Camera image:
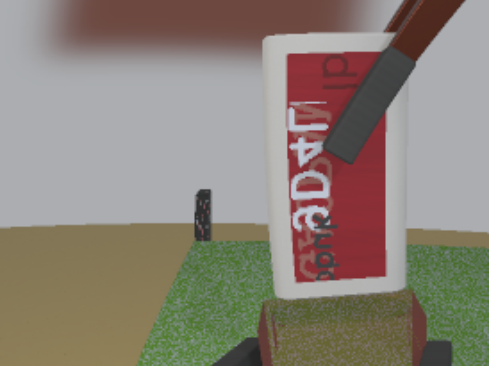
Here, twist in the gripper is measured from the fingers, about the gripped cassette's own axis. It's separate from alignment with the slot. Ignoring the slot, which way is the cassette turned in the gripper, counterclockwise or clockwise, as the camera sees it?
It's turned clockwise in the gripper.
